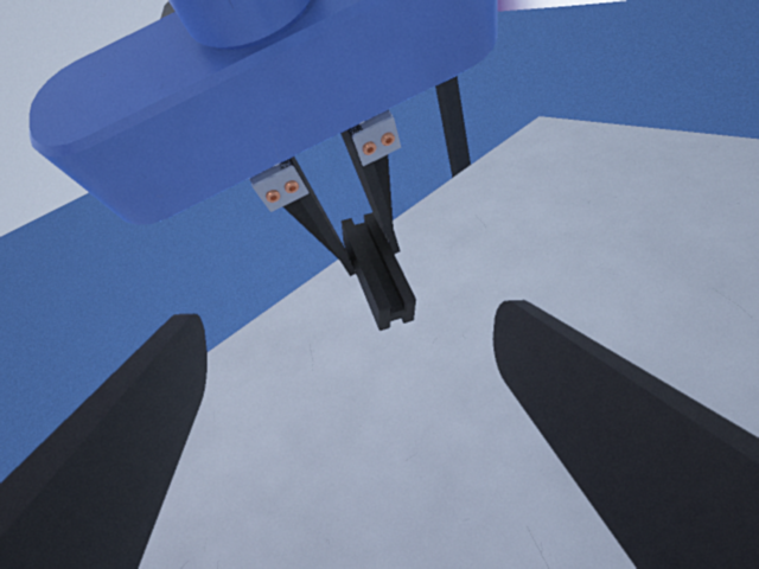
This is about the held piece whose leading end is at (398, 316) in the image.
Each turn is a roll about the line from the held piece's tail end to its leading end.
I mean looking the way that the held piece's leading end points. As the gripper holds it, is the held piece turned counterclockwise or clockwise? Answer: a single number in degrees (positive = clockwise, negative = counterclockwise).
-15

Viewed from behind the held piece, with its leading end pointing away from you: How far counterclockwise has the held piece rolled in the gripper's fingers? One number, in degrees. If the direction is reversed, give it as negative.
15

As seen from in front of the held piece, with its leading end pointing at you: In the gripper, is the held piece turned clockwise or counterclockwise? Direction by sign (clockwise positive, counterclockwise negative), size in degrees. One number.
15
